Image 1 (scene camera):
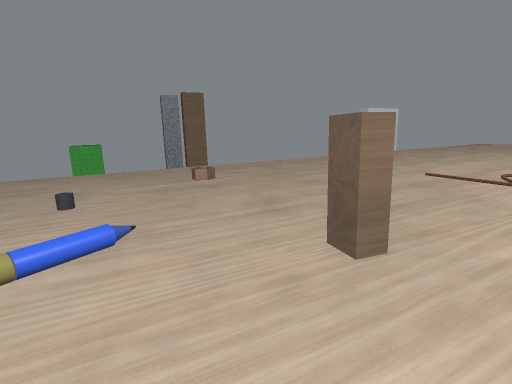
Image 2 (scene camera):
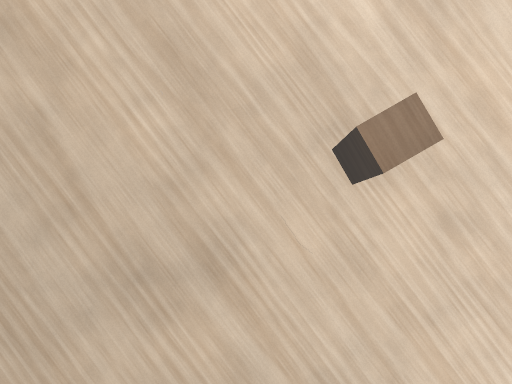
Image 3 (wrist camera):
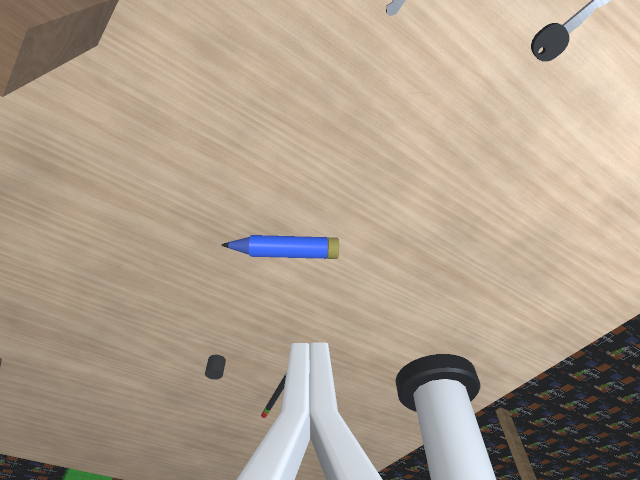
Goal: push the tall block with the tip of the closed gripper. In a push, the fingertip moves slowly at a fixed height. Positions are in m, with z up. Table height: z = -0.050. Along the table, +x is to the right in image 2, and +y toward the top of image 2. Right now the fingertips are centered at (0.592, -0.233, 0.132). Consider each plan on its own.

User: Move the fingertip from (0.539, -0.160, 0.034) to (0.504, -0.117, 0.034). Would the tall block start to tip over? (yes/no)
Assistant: yes

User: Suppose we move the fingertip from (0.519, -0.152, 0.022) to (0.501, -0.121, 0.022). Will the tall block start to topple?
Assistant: Yes.

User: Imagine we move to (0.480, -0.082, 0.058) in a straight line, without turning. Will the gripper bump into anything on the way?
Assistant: No.
